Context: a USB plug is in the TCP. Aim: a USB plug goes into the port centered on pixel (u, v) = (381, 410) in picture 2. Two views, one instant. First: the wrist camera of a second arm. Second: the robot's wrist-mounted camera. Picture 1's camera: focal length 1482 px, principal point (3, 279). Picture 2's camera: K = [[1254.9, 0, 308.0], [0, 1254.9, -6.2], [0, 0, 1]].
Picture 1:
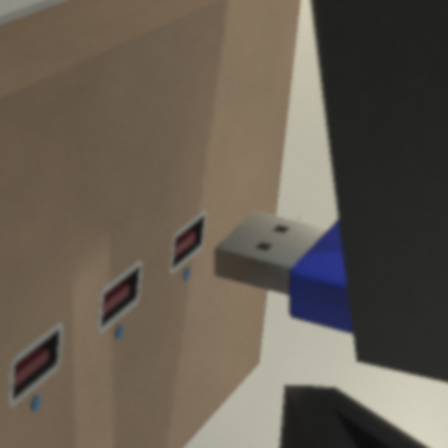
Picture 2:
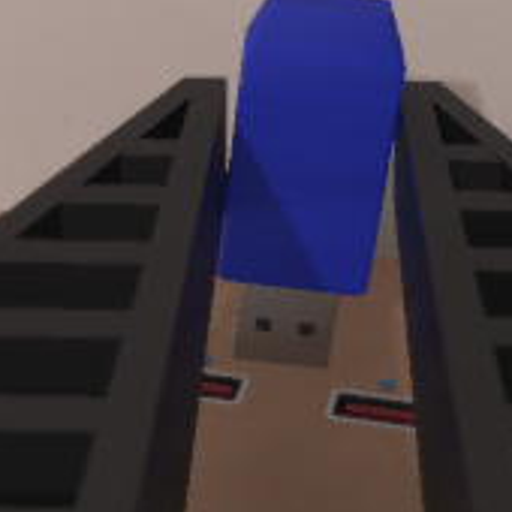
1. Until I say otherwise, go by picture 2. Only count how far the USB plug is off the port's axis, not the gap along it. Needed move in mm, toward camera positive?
-4.0 mm
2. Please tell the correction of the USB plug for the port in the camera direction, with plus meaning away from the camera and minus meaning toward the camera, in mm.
+4.0 mm
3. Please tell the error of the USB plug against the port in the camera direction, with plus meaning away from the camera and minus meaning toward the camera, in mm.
-4.0 mm
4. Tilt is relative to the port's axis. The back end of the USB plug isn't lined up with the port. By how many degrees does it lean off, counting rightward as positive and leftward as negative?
+7°
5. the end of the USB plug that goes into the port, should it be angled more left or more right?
right
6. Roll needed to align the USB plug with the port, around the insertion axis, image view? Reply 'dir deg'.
cw 11
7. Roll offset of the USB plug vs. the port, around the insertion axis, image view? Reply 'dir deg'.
ccw 11
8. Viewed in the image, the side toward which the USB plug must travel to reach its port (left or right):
Right
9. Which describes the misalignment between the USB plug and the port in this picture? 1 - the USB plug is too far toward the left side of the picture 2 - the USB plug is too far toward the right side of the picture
1
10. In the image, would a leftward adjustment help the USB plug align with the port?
No
